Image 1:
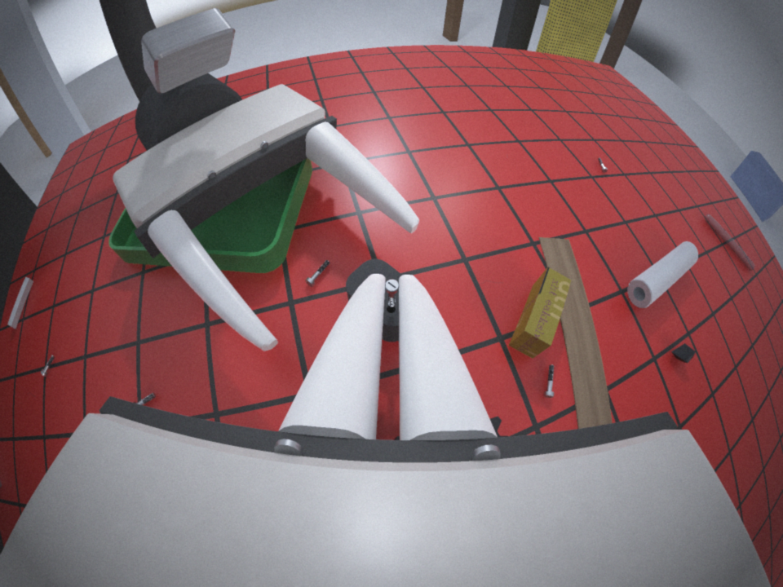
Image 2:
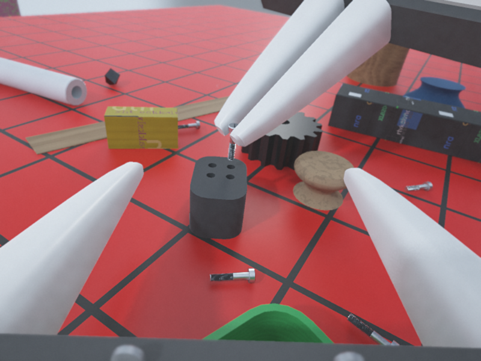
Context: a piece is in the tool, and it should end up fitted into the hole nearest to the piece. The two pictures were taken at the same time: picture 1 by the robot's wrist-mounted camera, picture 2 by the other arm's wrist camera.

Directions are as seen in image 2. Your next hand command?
It's lined up and straight, so slide it straight in.
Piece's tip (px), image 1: (391, 303)
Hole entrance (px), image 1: (391, 309)
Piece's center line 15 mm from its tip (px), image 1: (391, 287)
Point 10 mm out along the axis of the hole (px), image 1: (392, 299)
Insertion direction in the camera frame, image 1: [-0.03, 0.47, 0.88]
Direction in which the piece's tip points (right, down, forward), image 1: [0.00, 0.47, 0.88]
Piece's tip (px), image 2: (230, 158)
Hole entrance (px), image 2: (230, 166)
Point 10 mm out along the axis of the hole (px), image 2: (232, 148)
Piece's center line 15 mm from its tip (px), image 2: (234, 130)
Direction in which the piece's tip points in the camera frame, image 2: [-0.11, 0.82, 0.57]
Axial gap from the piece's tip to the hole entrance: 4.5 mm
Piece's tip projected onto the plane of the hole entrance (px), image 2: (230, 167)
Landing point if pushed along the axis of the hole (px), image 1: (391, 308)
